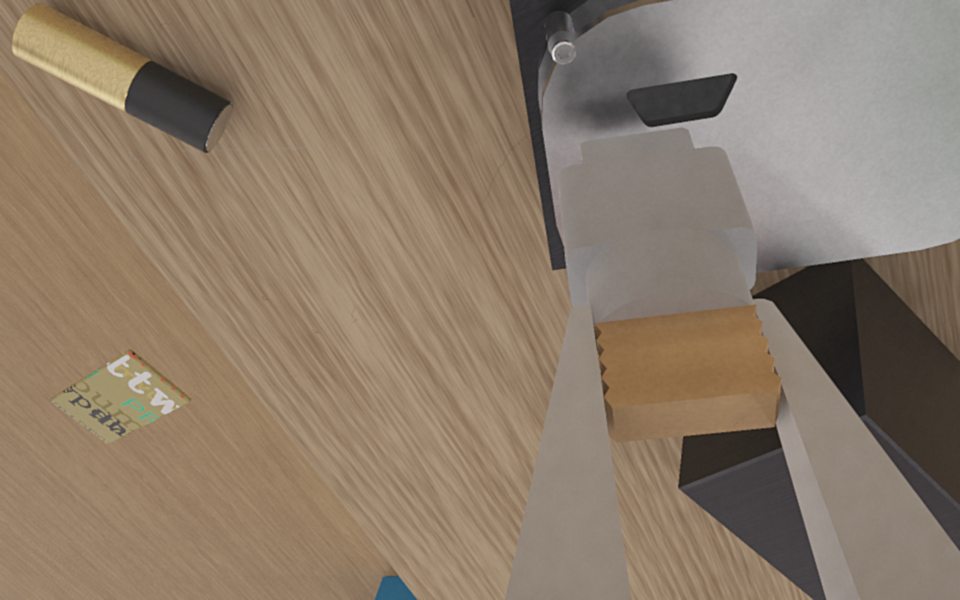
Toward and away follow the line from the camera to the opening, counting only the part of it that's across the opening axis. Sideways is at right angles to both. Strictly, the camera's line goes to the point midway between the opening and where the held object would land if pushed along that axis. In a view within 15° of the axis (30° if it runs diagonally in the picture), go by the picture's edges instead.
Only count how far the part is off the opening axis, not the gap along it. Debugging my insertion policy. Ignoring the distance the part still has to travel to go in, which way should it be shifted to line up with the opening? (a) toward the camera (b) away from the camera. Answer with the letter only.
a
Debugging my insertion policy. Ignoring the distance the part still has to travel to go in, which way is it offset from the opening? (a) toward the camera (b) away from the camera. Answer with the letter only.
b
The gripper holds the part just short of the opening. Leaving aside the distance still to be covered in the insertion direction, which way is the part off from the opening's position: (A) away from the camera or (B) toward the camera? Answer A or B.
A
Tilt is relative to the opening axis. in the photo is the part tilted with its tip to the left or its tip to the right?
right
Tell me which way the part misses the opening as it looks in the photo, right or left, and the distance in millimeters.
Left, 10.5 millimeters
